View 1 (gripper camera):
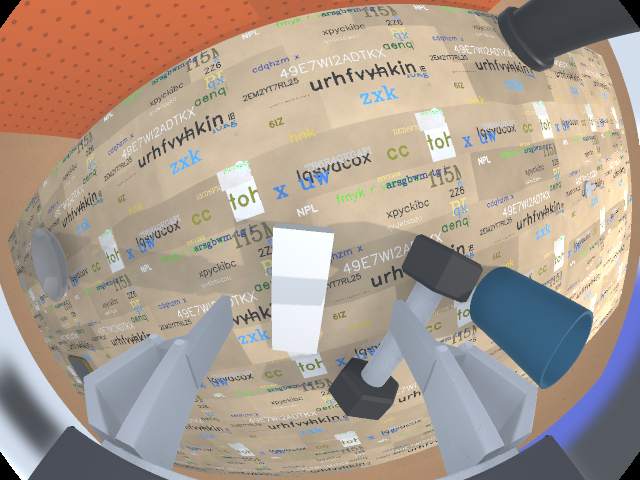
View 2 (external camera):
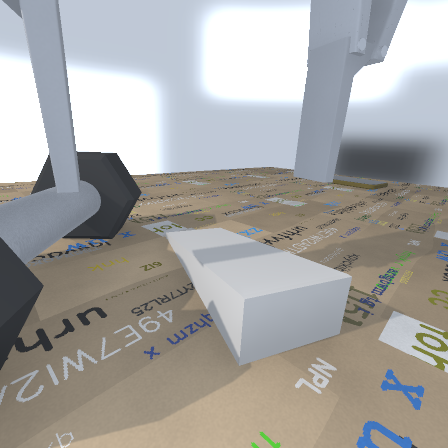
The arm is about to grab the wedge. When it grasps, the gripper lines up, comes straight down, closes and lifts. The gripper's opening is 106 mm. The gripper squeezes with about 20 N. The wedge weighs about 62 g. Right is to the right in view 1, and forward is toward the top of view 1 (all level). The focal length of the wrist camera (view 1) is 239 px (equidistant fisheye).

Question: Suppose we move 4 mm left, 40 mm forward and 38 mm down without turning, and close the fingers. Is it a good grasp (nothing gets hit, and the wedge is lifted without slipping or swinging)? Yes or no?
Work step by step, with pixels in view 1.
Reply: Open fingertips: [237, 240] and [376, 244]
Their height above the table: 12 mm
Way in: clear.
The fingers overlap it by 13 mm from their tips.
Width at the pads: 43 mm
Once gripped, the pads press on it head-on.
Weight: about 62 g
Center of mass: [299, 282], 35 mm horizontally from the middle of where it's gripped
The pads can hold that.
Answer: Yes

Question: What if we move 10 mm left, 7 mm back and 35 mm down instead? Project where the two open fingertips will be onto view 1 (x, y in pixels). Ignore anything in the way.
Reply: [235, 297] and [367, 301]

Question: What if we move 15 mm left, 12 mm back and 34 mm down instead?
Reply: [229, 302] and [359, 307]
